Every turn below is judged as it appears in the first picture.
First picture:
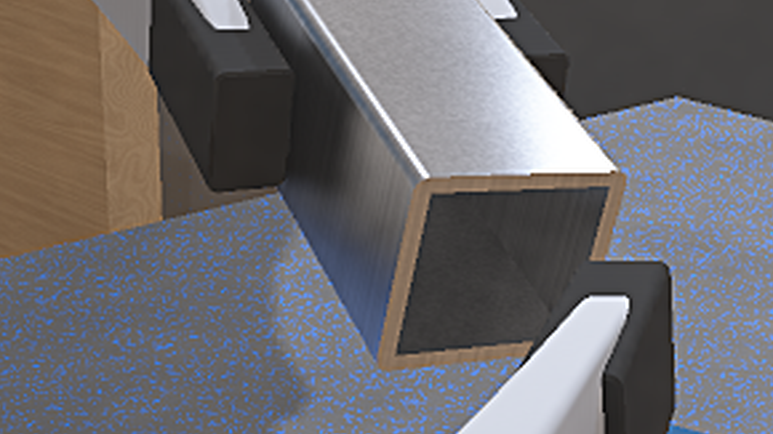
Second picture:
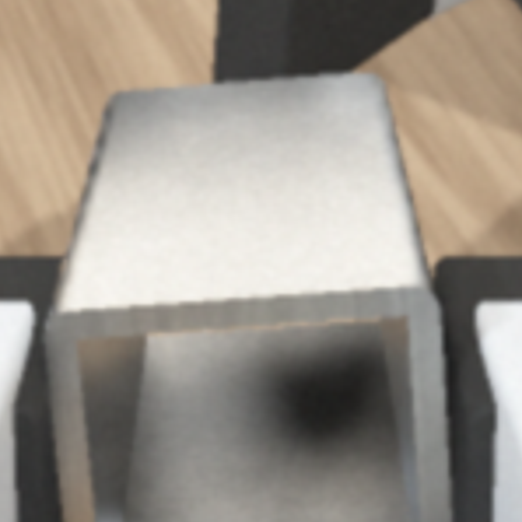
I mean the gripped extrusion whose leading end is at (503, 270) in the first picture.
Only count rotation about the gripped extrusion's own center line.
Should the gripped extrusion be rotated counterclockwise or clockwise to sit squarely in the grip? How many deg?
counterclockwise, 4°

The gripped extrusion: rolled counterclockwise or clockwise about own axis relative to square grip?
clockwise
